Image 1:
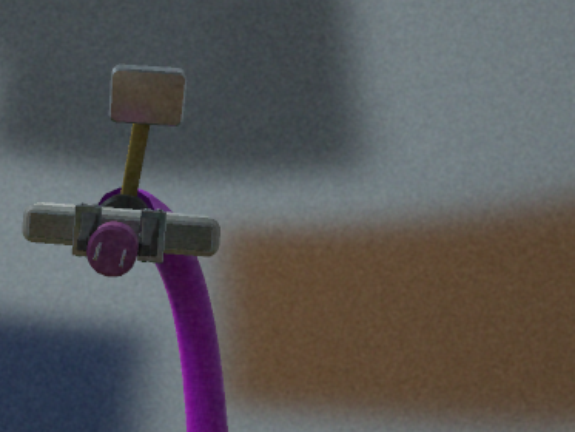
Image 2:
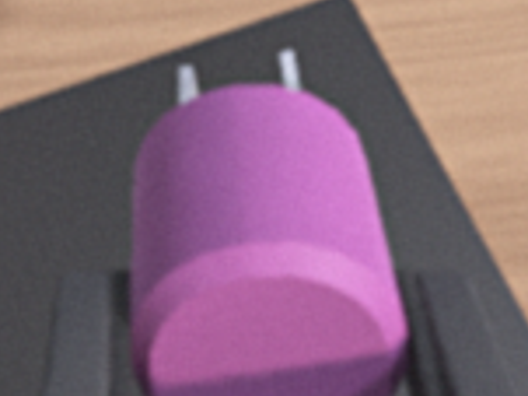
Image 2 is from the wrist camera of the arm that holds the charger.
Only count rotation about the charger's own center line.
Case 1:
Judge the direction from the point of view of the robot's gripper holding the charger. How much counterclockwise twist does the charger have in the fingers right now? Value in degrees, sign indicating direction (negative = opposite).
10
